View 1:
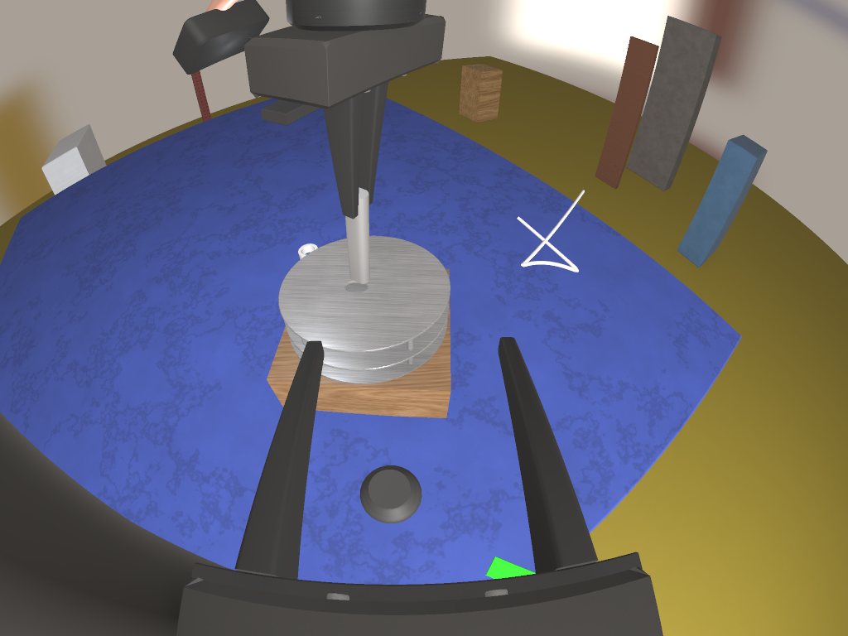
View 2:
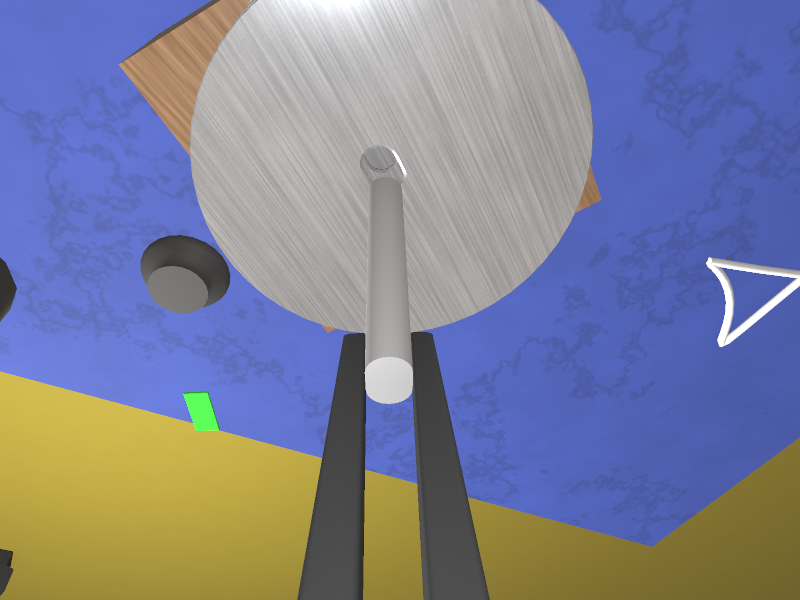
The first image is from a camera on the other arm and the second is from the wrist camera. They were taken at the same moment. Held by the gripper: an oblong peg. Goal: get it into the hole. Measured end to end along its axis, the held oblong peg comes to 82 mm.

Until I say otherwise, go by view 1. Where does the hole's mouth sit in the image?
(356, 286)

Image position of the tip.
(360, 277)

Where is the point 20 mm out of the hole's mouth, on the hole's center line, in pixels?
(354, 267)

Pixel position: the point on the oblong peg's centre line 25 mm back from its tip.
(358, 254)

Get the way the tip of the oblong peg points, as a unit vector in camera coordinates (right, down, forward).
[-0.08, 0.60, 0.80]

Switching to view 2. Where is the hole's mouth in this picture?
(383, 170)

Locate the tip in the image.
(385, 199)

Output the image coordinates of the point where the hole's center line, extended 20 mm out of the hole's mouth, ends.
(388, 193)

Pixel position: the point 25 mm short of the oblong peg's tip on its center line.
(386, 241)

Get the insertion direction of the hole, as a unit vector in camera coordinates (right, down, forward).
[-0.11, -0.57, 0.82]

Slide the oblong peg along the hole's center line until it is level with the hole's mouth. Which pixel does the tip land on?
(382, 184)

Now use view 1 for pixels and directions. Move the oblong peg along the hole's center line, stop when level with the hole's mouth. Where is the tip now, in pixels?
(361, 288)

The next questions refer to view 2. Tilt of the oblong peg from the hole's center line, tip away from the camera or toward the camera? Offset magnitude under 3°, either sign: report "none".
toward

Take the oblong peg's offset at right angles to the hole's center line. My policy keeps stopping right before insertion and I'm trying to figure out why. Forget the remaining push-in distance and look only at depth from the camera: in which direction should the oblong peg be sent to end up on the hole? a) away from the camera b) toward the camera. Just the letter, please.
b

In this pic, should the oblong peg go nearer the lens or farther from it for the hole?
Nearer

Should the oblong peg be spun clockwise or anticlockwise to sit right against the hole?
anticlockwise

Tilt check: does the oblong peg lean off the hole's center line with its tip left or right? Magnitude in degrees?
6° right

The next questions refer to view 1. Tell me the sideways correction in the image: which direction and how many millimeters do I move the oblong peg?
Left, 3.8 mm

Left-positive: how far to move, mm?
3.8 mm
